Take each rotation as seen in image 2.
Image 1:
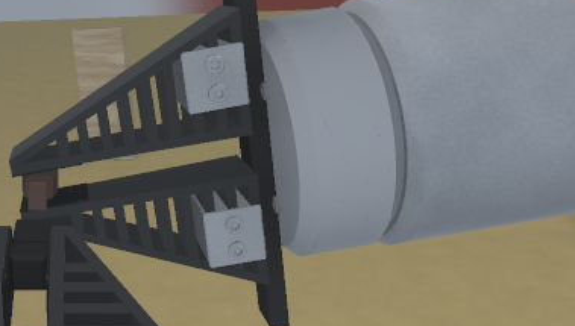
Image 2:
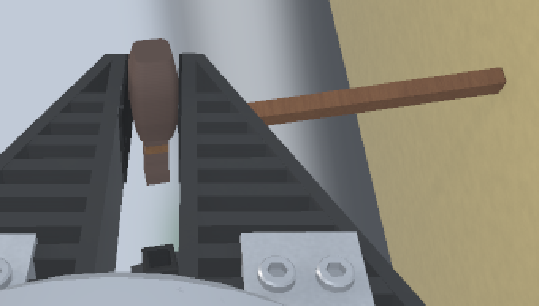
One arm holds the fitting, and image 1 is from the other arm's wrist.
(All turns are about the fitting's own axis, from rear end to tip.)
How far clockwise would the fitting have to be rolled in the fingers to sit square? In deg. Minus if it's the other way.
+11
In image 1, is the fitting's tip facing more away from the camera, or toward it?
Toward
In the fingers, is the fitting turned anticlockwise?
Yes
